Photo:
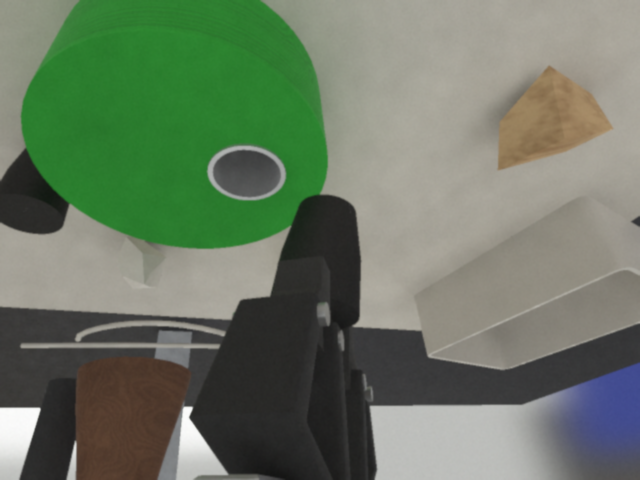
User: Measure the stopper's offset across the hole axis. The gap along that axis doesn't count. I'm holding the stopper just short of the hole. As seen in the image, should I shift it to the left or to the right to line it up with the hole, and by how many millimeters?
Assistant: To the left, 27 mm
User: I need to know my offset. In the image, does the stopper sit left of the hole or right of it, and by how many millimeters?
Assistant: Right of it, 27 mm
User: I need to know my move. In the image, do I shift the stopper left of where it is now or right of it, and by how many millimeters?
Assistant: Left of it, 27 mm
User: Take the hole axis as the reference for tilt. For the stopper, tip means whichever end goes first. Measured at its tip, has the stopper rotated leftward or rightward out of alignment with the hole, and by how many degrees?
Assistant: Rightward, 11°
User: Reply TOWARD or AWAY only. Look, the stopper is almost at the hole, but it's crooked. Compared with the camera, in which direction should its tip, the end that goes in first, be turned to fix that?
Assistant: AWAY
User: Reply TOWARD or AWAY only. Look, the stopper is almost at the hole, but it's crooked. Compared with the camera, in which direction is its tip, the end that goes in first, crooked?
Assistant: TOWARD
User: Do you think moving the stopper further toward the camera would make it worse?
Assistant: Yes
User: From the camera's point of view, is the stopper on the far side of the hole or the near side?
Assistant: The near side
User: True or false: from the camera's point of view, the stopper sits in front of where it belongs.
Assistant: True
